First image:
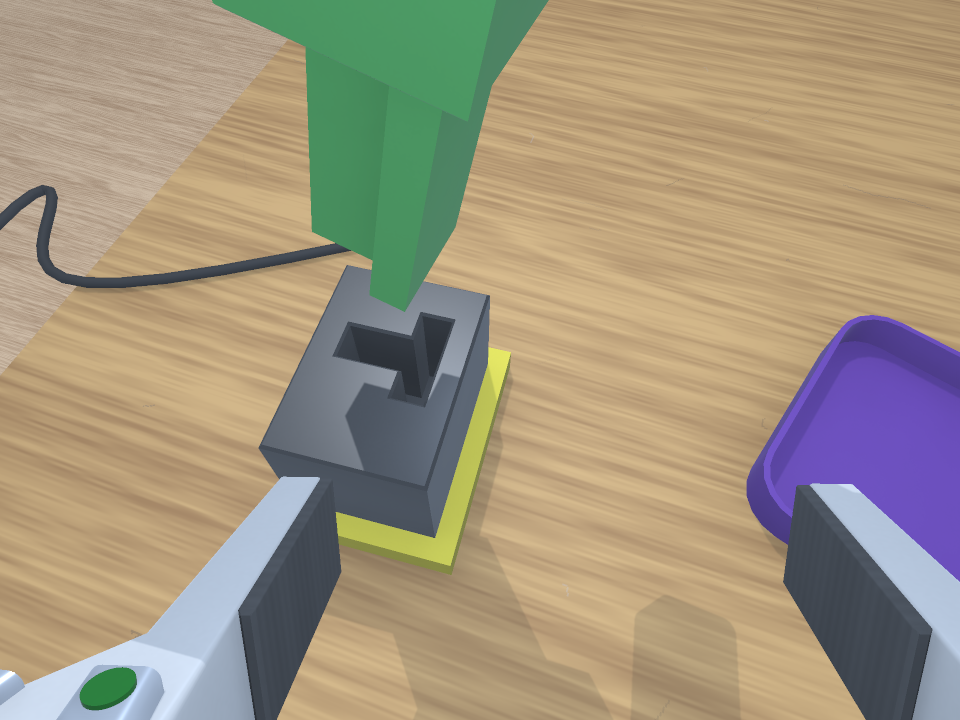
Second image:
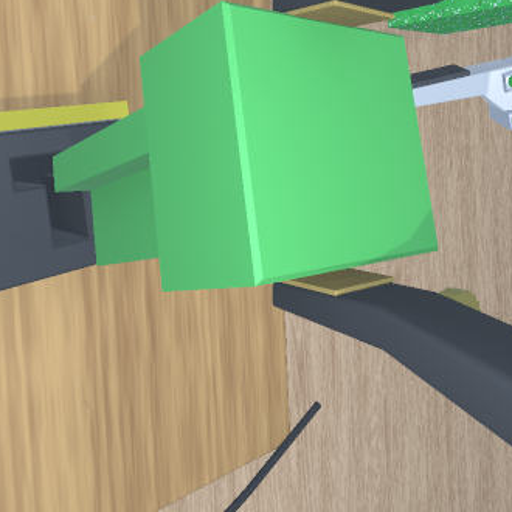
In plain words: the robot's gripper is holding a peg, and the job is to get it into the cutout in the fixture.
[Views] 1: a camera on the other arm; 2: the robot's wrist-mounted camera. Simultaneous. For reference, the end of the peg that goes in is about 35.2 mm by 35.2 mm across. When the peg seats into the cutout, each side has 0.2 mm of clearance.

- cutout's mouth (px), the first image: (390, 350)
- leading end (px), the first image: (376, 244)
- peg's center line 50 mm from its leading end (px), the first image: (390, 109)
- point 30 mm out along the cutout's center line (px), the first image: (379, 298)
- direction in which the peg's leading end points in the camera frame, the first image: [-0.20, 0.47, 0.86]
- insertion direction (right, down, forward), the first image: [-0.01, 0.53, 0.85]
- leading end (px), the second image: (110, 209)
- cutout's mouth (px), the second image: (66, 197)
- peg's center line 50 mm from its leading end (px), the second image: (187, 186)
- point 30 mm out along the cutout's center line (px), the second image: (99, 202)
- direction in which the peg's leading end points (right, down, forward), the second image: [-0.67, 0.20, 0.72]
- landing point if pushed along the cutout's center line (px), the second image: (54, 200)
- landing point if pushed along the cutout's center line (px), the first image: (394, 339)
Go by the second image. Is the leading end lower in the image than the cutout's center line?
yes
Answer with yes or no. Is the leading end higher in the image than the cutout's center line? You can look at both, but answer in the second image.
no
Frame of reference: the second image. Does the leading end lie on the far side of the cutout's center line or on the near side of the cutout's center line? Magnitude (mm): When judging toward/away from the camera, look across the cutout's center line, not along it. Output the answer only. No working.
near side, 5 mm
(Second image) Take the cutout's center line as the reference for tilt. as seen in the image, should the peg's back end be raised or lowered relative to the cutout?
it should be lowered.
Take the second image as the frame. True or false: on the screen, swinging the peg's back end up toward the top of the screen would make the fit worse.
True
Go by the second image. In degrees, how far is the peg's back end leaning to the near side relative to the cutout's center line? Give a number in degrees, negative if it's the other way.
4
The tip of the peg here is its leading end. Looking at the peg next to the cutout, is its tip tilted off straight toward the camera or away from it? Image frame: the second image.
Its tip is tilted off away from the camera.
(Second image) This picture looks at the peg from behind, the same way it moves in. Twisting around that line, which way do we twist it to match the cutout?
Counterclockwise.
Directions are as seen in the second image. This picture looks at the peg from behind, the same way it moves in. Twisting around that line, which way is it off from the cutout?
Clockwise.
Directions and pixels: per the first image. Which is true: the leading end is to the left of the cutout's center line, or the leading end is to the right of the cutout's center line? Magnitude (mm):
right, 2 mm
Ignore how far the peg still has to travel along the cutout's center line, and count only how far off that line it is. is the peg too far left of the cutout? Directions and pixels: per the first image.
no
